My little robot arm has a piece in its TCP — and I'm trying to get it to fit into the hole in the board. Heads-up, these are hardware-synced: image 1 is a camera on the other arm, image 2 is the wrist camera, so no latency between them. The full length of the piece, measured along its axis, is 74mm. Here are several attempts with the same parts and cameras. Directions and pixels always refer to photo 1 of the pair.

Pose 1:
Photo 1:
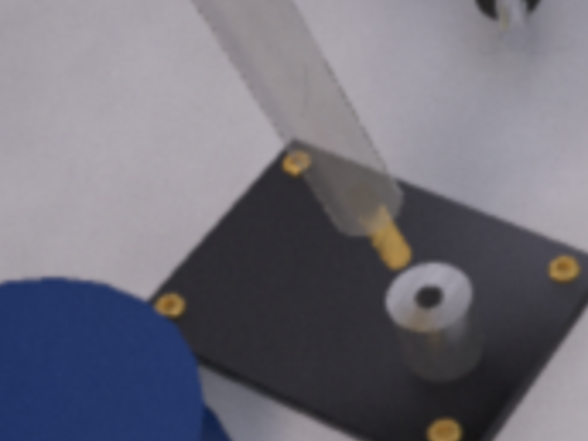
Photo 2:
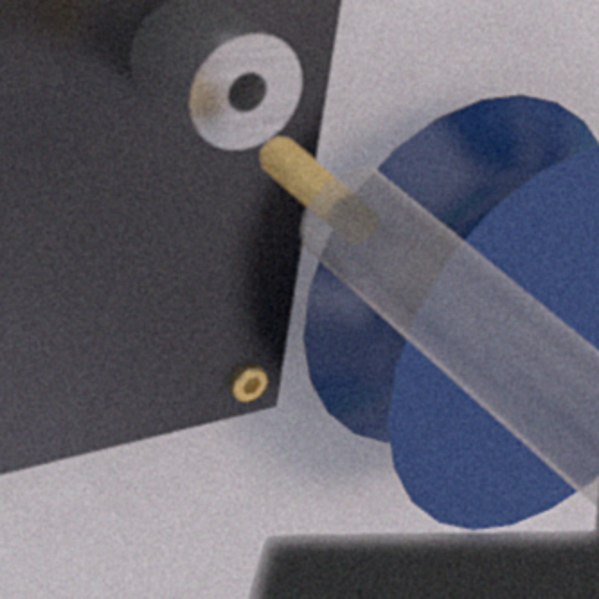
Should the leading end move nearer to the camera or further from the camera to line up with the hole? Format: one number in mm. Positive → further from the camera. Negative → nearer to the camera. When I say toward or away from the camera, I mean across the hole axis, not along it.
-2.9
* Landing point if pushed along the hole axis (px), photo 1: [408, 287]

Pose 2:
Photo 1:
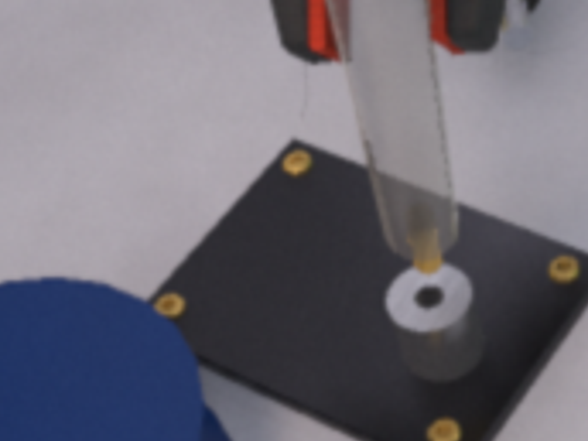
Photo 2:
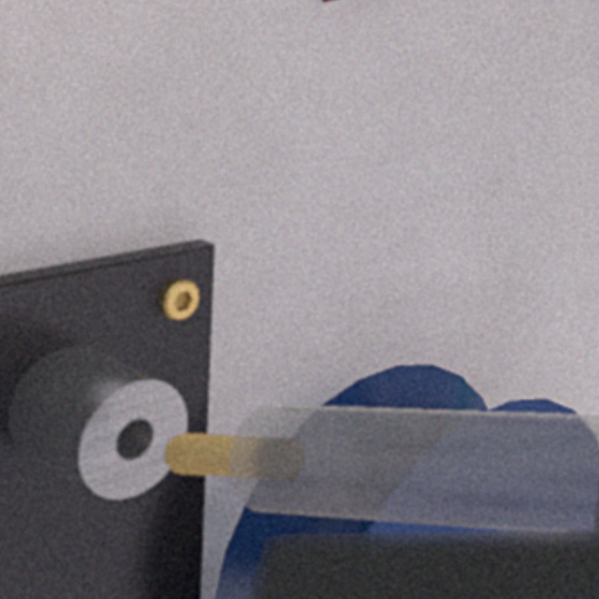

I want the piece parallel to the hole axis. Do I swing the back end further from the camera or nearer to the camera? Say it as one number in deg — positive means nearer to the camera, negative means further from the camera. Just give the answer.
-17

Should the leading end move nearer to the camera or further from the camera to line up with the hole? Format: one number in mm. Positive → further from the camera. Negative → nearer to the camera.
+0.5
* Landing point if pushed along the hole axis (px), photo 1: [437, 297]

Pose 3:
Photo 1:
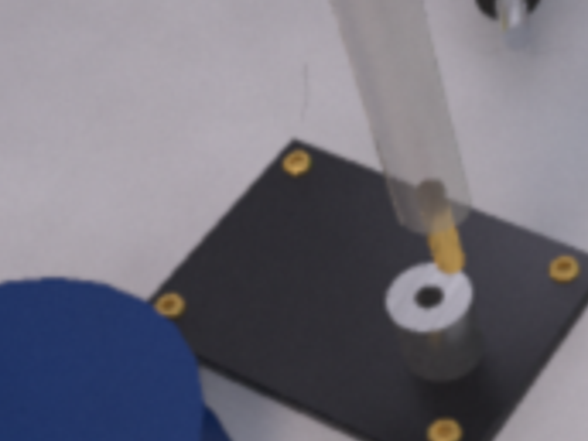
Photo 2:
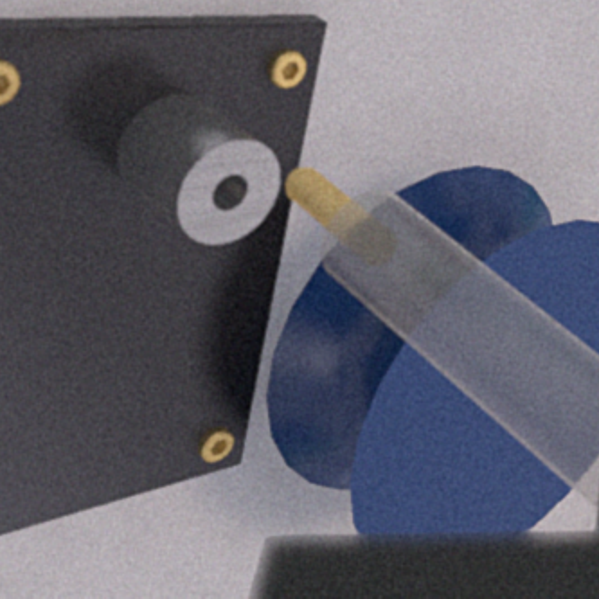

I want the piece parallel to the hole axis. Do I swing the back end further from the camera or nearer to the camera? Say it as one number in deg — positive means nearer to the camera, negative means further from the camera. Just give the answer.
+3

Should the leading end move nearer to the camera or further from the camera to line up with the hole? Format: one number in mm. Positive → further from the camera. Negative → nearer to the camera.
+4.8
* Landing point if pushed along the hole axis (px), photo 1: [463, 313]

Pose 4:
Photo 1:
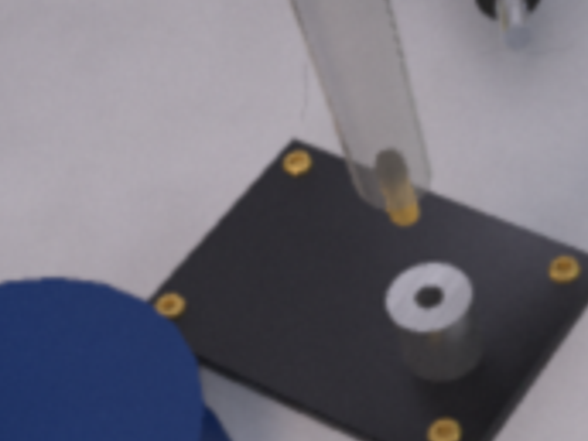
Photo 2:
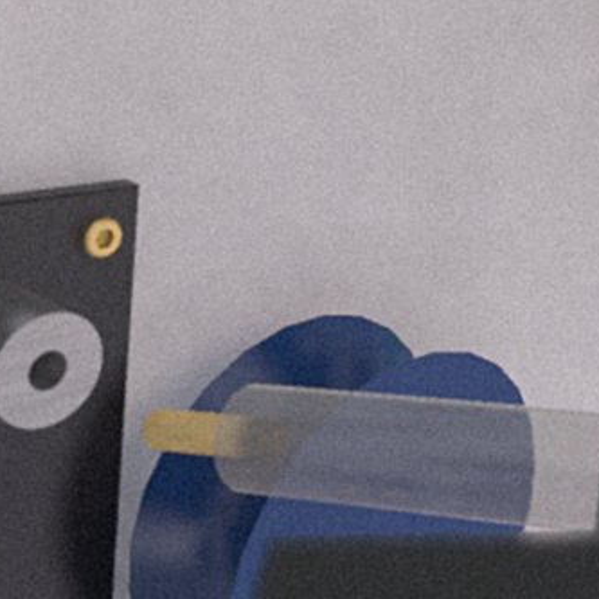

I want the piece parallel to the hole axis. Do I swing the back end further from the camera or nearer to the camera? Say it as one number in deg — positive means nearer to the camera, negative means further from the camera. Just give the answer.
-17

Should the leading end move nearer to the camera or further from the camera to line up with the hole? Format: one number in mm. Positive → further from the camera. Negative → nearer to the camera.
0.0
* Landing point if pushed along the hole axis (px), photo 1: [429, 296]
